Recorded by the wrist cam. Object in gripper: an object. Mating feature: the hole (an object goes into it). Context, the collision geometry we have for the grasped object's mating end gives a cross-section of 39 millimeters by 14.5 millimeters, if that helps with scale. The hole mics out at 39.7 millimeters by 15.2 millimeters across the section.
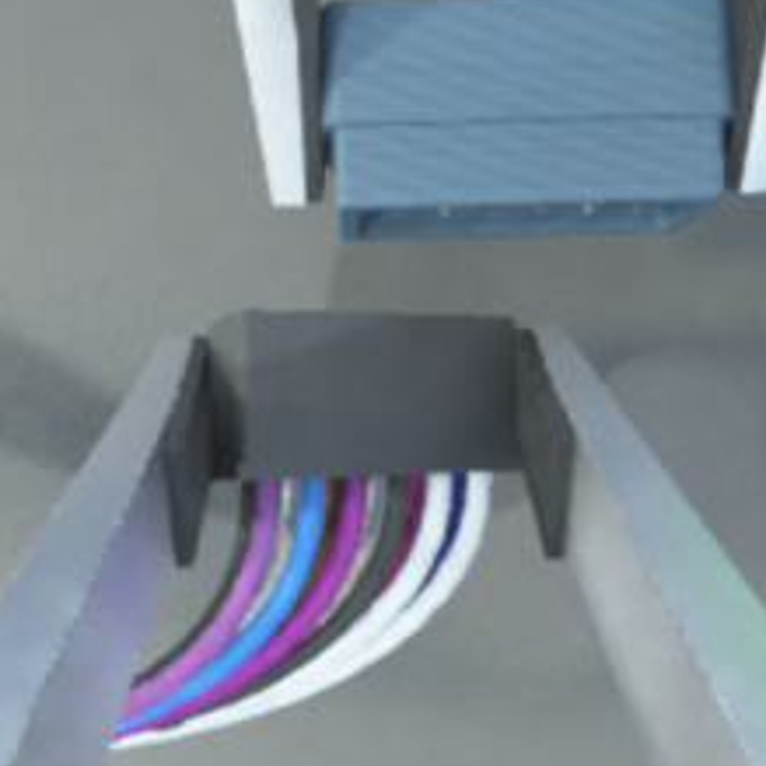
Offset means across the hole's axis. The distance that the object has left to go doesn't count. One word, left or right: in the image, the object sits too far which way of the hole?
left
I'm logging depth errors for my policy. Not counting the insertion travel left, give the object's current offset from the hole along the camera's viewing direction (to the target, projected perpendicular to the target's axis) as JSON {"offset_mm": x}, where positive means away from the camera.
{"offset_mm": 10.1}
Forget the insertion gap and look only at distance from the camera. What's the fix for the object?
Move it toward the camera.
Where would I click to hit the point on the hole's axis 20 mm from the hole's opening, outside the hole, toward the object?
(525, 382)
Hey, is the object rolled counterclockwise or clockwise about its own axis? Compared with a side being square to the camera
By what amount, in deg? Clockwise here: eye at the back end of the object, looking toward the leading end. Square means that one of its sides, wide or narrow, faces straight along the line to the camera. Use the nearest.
clockwise, 24°
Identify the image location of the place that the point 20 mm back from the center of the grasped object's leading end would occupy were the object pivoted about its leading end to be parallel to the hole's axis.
(366, 472)
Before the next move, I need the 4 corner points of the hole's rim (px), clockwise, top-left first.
(357, 211), (699, 201), (666, 229), (358, 237)
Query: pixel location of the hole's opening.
(519, 220)
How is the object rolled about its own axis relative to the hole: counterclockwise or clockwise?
clockwise
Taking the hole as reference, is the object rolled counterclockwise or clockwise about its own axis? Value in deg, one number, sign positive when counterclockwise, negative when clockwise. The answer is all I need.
-24
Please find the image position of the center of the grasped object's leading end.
(362, 320)
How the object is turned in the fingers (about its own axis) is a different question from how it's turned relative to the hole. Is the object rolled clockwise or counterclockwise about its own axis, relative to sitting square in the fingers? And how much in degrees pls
clockwise, 24°
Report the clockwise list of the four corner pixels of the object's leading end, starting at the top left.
(204, 325), (238, 309), (518, 316), (466, 330)
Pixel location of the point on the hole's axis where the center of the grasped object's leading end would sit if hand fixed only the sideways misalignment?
(522, 304)
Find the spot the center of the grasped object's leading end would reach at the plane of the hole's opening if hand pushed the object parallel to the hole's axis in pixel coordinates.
(360, 243)
